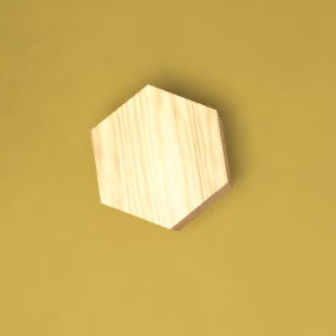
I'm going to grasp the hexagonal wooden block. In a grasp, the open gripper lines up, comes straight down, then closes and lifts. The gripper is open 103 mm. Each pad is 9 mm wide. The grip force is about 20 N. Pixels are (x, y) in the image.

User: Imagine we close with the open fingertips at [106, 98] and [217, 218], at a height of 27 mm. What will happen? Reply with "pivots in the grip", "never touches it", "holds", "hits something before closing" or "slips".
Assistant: holds
